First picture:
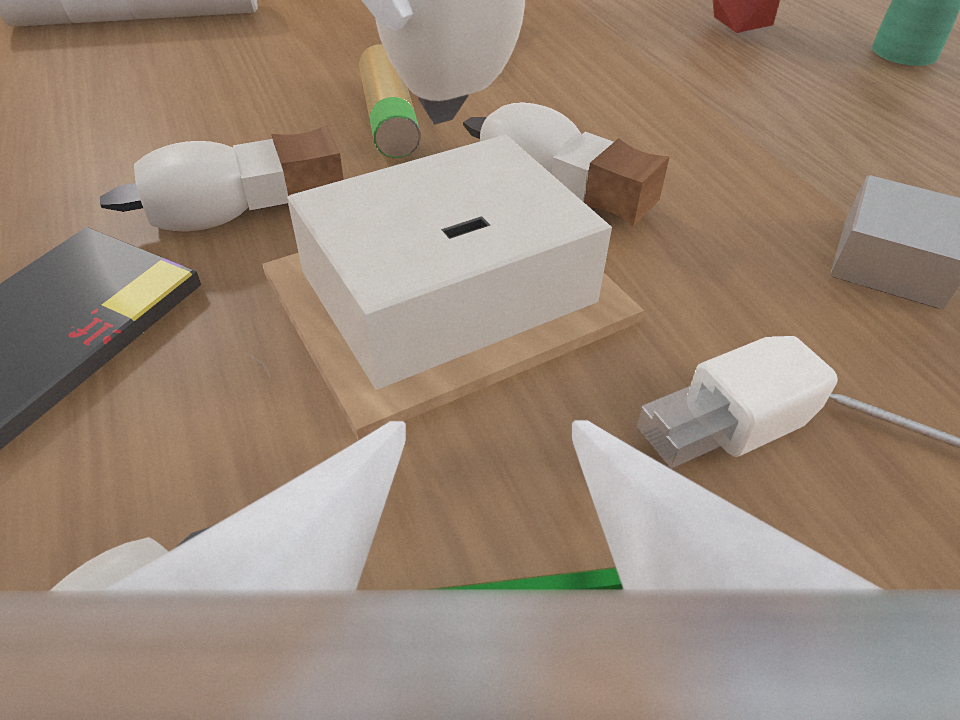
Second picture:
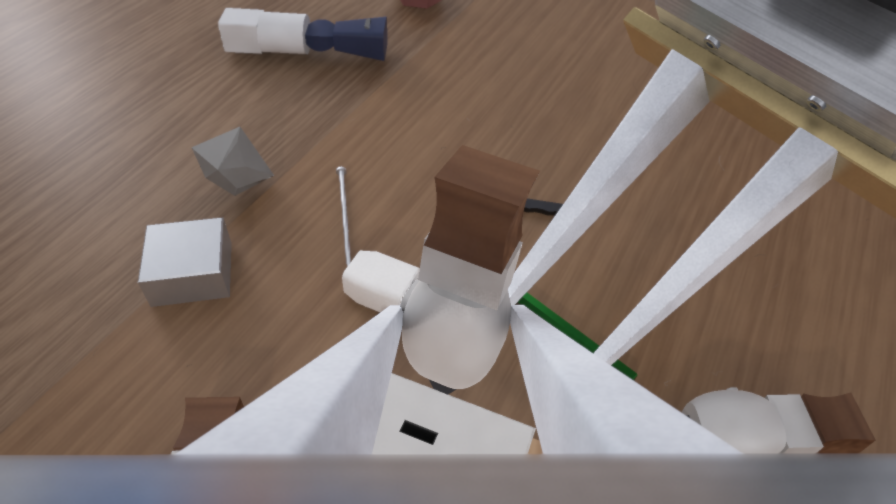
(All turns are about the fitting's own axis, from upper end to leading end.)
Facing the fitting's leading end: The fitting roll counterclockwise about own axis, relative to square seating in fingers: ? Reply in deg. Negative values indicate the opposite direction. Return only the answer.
22
